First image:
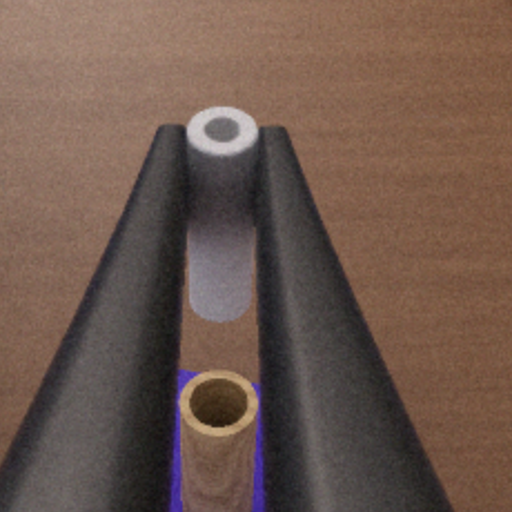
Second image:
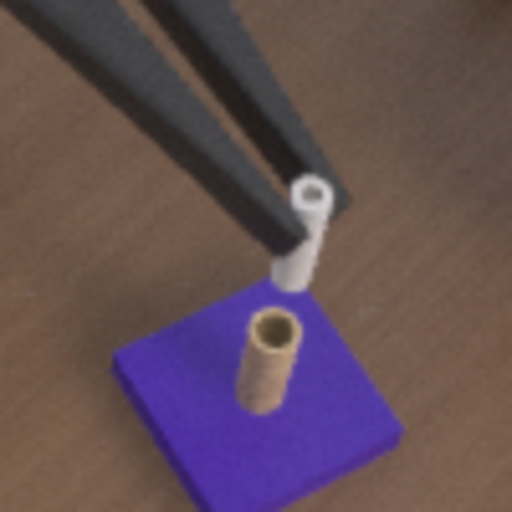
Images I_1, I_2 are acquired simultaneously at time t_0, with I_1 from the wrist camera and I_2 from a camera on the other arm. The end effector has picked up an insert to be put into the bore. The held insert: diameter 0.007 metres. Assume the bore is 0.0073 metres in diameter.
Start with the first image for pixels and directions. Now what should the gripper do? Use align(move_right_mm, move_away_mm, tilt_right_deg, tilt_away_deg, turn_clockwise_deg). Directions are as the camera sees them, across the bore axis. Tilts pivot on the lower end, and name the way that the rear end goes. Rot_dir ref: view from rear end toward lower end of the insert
align(0.0, 0.0, 0, 0, 0)
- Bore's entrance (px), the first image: [218, 402]
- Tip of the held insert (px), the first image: [220, 297]
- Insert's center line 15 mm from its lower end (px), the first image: [221, 207]
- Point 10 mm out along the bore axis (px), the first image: [219, 354]
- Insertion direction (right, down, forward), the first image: [-0.03, 0.69, 0.73]
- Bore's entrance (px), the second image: [275, 330]
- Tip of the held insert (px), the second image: [290, 274]
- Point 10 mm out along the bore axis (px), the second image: [282, 304]
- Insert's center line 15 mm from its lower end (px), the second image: [302, 230]
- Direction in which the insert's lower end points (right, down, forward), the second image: [-0.02, 0.53, 0.85]
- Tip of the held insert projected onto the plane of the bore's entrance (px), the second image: [275, 330]
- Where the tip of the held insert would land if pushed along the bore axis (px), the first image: [218, 402]
